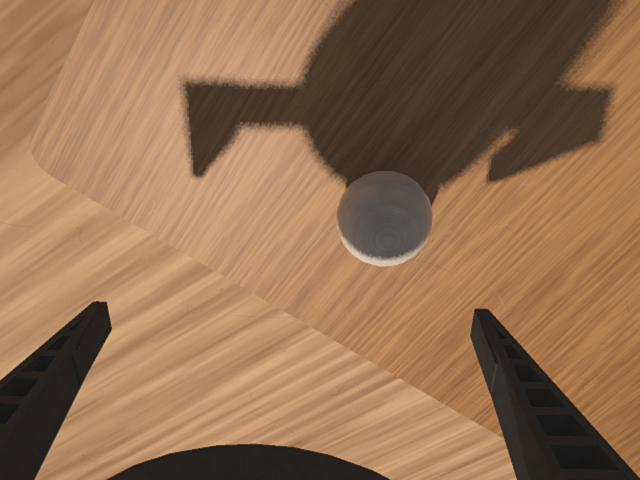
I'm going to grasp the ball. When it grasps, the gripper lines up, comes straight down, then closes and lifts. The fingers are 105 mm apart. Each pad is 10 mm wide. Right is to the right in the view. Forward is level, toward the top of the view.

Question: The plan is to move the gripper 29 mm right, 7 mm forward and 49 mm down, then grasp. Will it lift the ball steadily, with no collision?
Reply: Yes

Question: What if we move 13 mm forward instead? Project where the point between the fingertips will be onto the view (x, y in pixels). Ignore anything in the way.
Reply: (289, 281)

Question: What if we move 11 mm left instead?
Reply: (252, 318)

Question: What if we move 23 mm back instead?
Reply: (292, 380)

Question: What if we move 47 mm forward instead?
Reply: (285, 165)
